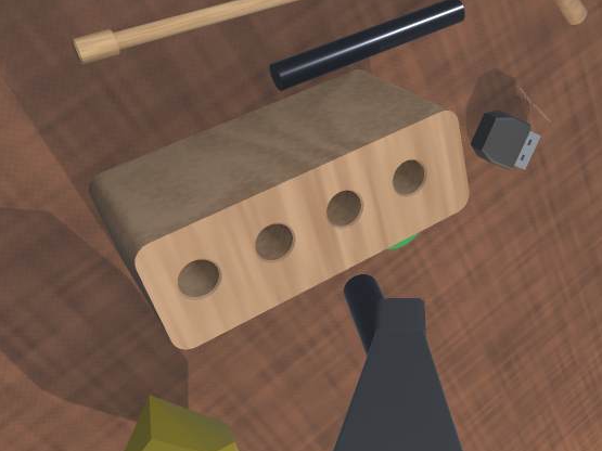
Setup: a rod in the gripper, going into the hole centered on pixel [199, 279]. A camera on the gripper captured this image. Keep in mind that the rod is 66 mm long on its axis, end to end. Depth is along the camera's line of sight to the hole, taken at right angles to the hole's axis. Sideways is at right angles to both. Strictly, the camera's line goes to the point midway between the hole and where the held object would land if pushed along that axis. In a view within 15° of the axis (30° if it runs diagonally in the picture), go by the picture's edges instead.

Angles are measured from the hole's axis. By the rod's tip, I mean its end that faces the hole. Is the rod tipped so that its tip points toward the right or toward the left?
Its tip points toward the right.

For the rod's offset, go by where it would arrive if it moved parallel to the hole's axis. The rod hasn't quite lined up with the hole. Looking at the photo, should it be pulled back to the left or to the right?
It should be pulled back to the left.
